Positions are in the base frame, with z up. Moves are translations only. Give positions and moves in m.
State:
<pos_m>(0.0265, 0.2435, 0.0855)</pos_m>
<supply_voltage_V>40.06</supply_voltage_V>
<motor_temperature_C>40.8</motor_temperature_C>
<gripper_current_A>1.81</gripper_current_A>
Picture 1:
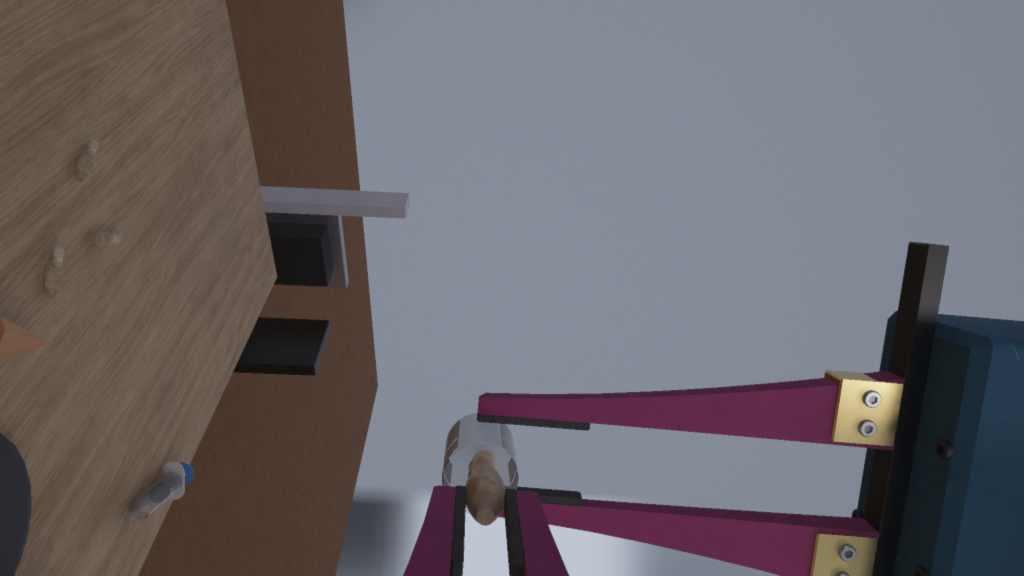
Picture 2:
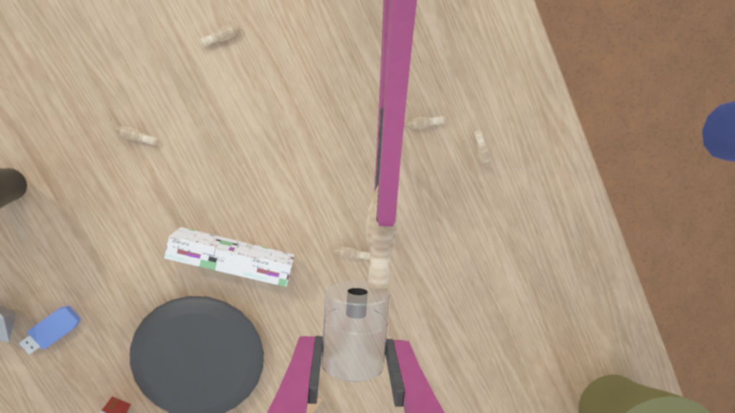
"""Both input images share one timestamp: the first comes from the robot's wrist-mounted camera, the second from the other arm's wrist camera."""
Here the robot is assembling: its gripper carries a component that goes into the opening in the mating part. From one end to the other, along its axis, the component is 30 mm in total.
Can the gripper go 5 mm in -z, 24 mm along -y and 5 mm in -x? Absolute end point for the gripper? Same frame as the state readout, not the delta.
(0.0215, 0.2195, 0.0805)
